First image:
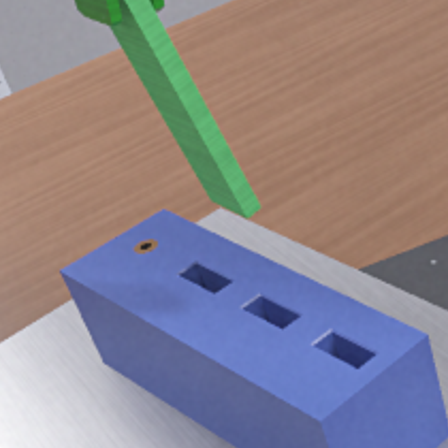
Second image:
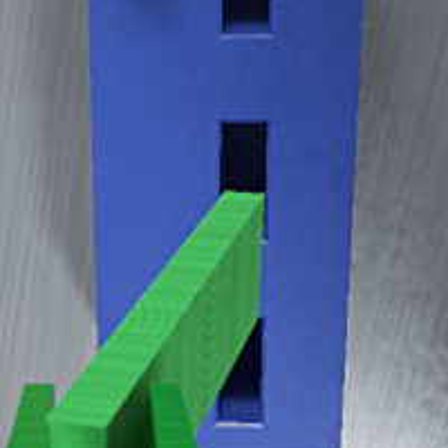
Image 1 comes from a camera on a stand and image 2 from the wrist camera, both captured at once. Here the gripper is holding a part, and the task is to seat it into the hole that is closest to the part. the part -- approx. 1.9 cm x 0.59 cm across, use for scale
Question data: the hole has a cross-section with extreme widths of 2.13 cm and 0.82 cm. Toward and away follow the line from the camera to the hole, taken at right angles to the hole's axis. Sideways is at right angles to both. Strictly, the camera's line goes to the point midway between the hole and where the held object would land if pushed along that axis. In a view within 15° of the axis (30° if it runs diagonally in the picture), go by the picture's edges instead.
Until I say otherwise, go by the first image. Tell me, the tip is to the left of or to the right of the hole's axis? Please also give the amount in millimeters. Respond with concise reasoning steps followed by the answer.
Tip at (236, 204), hole at (271, 310)
Gap along the axis ≈ 42.6 mm
Pushed straight in, it lands at (272, 310)
Its miss has a component of 1.1 px right
Scale that way ≈ 3.08 px/mm
Offset = 1.1 / 3.08 = 0.4 mm
So: right, 0.4 mm

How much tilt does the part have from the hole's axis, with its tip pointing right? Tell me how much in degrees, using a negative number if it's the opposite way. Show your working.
Tip at (236, 204)
50 mm back along its center line: (161, 72)
If it were straight, that would be at (186, 57)
The difference has a component of 28.2 px left
At about 3.68 px/mm, that's 28.2 / 3.68 = 7.7 mm
Its tail end leans asin(7.7 / 50) = 9° that way, so its tip points right
So: 9

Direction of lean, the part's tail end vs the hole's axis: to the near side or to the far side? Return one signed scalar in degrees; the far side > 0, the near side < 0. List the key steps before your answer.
If it were straight, the part would be seen about 60° from end-on
It's seen about 56° from end-on
Its tail end leans 60 - 56 = 4° to the near side, so its tip points to the far side
So: -4
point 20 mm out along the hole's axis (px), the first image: (254, 263)
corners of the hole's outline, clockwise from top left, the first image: (241, 307), (260, 294), (301, 314), (282, 328)
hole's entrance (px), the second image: (242, 182)
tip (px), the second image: (242, 254)
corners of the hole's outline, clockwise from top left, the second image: (220, 122), (267, 122), (264, 240), (219, 240)
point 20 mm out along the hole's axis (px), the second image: (241, 212)
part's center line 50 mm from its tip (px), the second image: (163, 377)
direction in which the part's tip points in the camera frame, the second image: [0.29, -0.38, 0.87]
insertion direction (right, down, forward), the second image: [0.12, -0.40, 0.91]
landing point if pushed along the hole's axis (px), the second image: (244, 184)
